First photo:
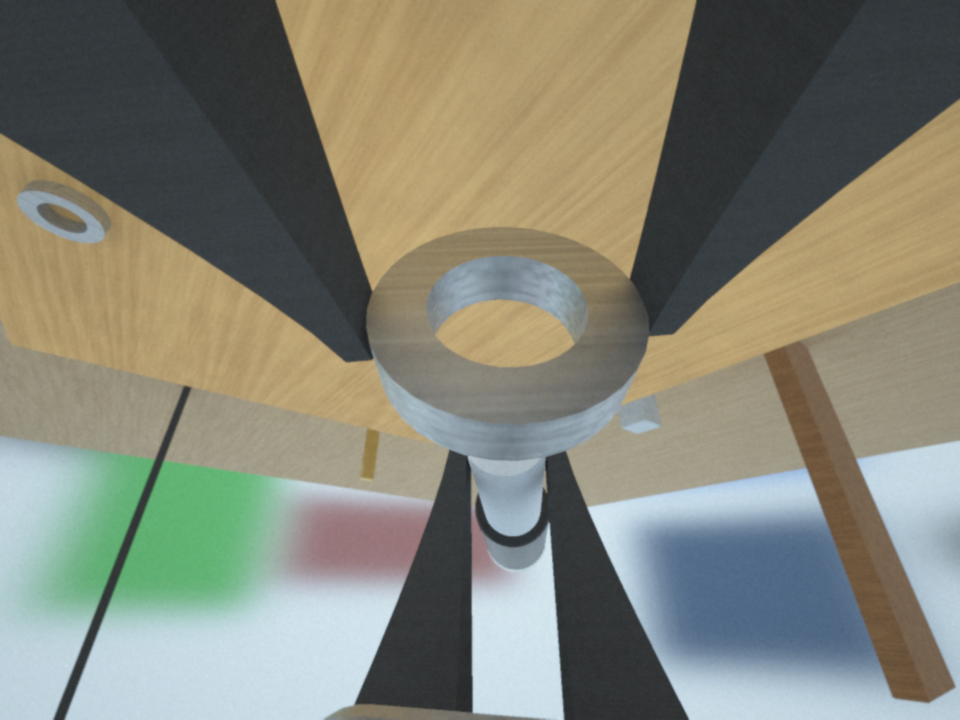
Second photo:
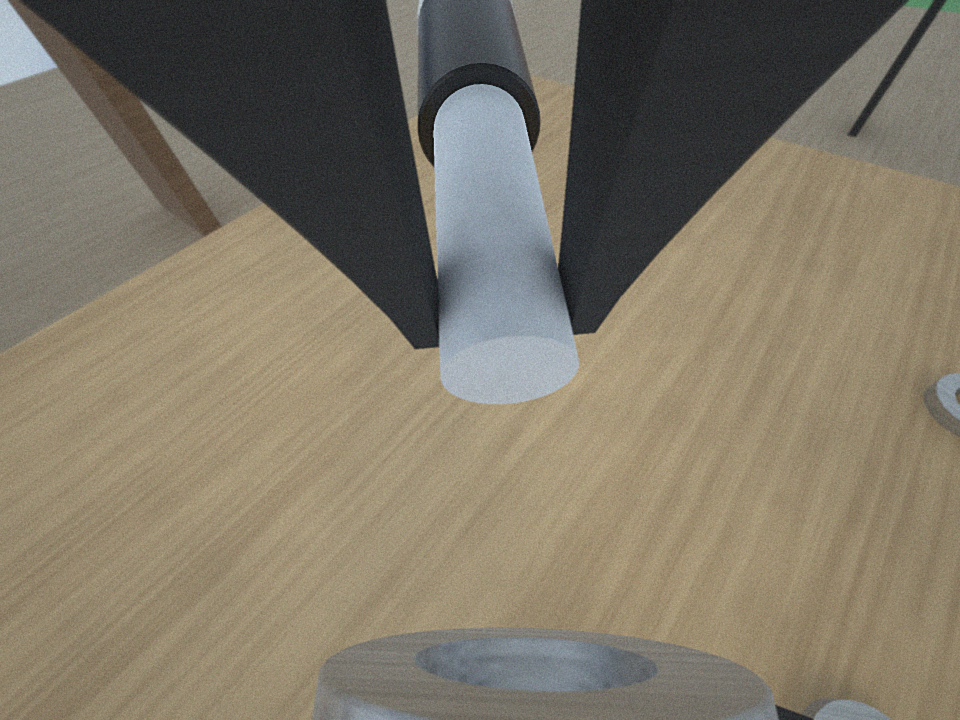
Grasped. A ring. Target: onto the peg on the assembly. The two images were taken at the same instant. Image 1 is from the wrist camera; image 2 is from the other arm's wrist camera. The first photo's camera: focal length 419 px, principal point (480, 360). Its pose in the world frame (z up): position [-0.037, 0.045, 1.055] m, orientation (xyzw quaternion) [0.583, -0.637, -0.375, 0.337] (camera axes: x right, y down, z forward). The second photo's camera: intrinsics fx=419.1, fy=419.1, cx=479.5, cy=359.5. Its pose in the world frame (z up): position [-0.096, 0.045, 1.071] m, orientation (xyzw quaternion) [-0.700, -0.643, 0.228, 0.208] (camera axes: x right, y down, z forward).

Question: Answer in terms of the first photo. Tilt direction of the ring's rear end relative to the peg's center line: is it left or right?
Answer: Right
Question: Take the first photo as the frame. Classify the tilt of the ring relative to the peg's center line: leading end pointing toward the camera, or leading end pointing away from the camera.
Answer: Toward
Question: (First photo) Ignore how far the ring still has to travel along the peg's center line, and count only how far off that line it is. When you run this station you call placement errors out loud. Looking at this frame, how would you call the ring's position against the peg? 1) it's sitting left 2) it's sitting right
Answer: 2
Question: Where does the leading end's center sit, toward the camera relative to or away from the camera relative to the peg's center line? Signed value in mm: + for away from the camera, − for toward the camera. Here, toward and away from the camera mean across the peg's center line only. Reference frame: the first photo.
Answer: +0.8
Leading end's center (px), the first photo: (503, 348)
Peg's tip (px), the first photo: (504, 435)
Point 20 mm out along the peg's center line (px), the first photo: (500, 390)
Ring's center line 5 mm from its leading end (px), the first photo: (505, 326)
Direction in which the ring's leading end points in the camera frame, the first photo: [0.00, 0.64, 0.77]
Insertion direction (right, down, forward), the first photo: [0.09, 0.57, 0.82]
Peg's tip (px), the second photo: (509, 374)
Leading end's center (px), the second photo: (532, 657)
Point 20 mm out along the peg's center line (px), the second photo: (528, 527)
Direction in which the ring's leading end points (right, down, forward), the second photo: [0.01, -0.90, 0.43]
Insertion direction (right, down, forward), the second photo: [-0.07, -0.86, 0.51]
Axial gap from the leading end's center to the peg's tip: 32.2 mm
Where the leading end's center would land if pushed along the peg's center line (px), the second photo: (501, 378)
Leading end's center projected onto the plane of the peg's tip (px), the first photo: (510, 431)
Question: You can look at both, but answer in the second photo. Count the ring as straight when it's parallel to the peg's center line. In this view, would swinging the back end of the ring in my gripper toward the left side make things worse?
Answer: Yes
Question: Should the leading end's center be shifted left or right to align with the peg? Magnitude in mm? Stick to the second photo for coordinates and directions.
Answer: 1.2 mm right
